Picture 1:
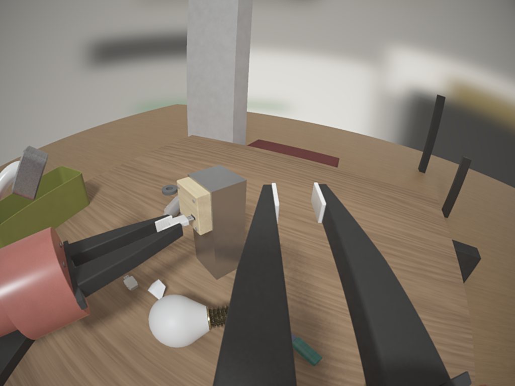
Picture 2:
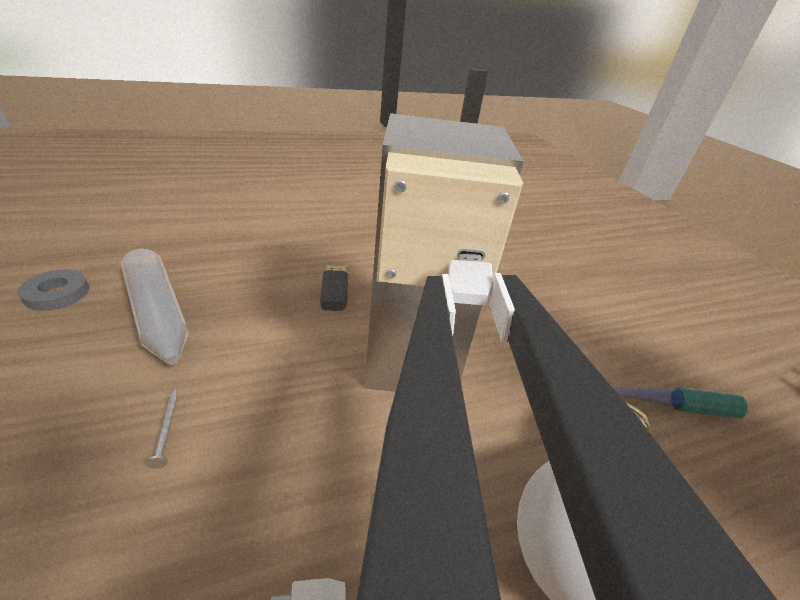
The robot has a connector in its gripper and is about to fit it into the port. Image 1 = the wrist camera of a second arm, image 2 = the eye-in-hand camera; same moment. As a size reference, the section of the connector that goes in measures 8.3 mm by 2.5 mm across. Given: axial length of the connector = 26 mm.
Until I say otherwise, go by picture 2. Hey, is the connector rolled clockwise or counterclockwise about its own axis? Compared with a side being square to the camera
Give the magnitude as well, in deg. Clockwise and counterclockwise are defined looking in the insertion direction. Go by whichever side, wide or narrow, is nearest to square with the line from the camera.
clockwise, 4.5 deg

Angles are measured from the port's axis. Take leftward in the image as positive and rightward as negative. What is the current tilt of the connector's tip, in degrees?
-5.9°

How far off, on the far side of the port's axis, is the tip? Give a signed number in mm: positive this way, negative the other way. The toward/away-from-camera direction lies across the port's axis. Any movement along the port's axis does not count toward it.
0.3

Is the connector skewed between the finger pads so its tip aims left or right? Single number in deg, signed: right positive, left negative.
9.6

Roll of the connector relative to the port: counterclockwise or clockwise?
counterclockwise
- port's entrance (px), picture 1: (193, 217)
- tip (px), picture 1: (192, 217)
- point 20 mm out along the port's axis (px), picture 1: (176, 223)
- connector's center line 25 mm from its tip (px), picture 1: (170, 224)
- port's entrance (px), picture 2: (471, 255)
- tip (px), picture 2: (470, 256)
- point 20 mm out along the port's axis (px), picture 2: (477, 286)
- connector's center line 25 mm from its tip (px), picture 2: (469, 297)
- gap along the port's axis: 0.6 mm
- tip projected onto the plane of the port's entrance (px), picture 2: (469, 256)
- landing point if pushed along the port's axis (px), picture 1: (193, 217)
